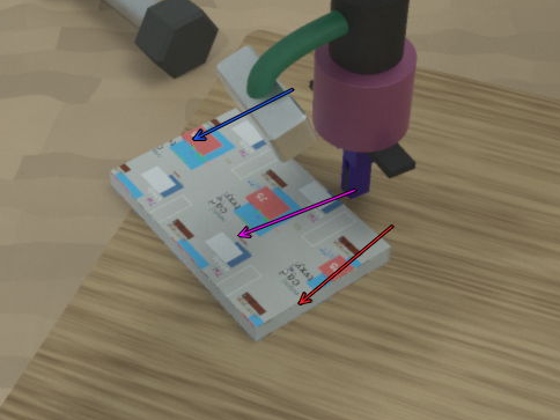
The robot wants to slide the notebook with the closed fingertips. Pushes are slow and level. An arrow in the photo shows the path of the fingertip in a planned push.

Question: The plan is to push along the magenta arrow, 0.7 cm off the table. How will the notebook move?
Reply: It slides, and turns clockwise by about 25° (seen from above).
